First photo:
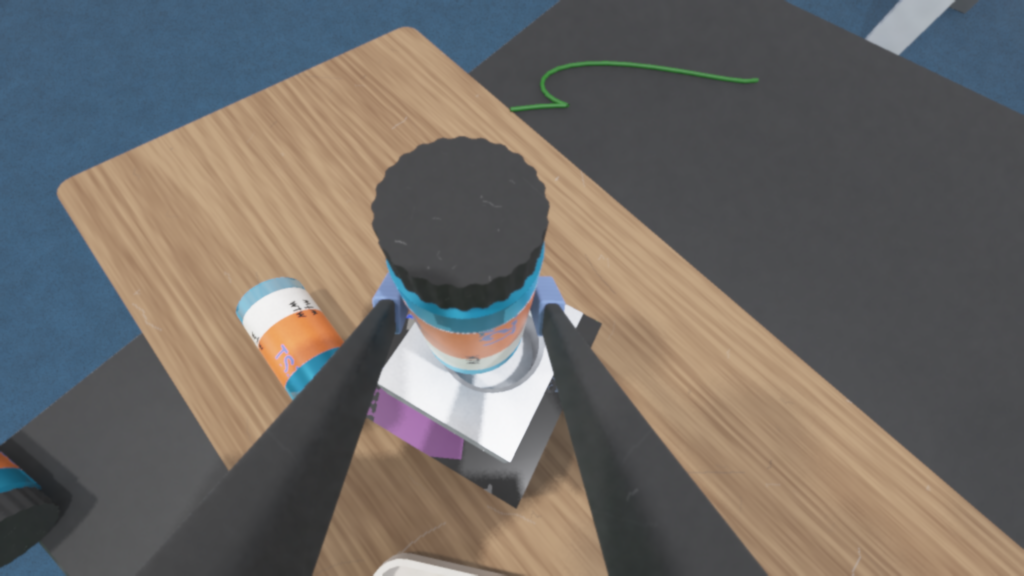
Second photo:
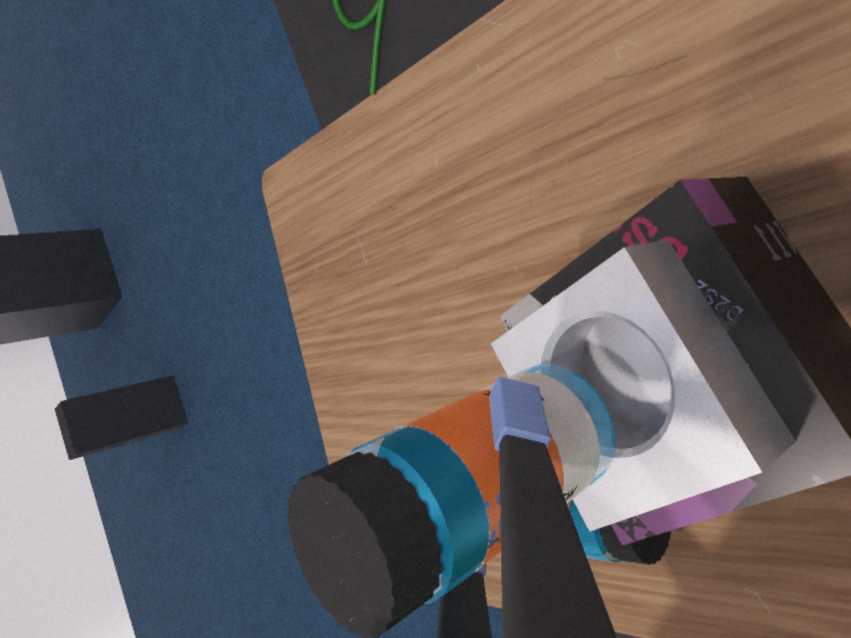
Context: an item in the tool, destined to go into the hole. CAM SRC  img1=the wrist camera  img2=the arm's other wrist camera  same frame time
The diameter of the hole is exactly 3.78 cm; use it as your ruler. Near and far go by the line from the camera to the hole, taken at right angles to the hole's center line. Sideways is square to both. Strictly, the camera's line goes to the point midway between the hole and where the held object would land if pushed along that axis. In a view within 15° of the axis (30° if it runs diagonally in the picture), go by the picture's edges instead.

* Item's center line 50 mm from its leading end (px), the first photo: [467, 265]
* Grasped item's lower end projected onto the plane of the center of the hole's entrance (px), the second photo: [595, 406]
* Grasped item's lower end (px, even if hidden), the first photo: [474, 327]
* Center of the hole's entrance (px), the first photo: [492, 338]

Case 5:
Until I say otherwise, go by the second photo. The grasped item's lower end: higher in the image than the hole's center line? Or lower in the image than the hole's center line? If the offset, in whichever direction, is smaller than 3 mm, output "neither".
Lower

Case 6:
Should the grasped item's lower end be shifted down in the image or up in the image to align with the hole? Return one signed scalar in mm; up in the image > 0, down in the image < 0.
4.6
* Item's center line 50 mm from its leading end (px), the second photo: [429, 501]
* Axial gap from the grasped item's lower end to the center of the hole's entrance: 16.9 mm

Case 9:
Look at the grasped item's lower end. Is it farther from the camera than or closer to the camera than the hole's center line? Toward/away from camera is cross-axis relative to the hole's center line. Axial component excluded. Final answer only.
Farther

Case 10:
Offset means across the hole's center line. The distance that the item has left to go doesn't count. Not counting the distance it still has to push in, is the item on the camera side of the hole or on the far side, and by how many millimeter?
On the far side, 5.3 mm.
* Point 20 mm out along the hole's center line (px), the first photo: [495, 321]
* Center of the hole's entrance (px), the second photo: [602, 384]
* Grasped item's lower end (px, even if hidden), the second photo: [561, 423]

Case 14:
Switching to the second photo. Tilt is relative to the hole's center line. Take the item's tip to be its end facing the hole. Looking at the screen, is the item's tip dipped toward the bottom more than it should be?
No
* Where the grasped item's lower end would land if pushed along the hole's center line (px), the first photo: [474, 341]
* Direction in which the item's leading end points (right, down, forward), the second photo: [0.70, -0.22, 0.67]
